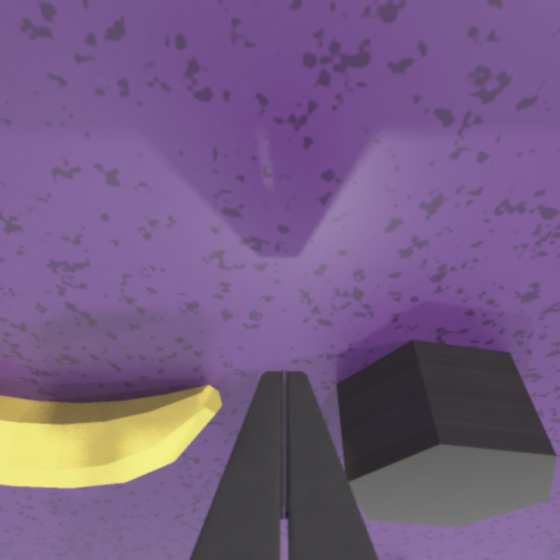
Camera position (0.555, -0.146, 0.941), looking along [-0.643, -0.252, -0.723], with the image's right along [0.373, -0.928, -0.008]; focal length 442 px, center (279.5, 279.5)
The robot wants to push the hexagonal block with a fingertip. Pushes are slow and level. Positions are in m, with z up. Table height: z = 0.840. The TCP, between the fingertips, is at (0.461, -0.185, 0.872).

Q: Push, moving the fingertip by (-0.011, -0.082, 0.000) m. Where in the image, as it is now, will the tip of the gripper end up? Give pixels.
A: (498, 446)

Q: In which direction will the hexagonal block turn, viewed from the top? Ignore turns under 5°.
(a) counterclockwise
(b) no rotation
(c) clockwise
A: c
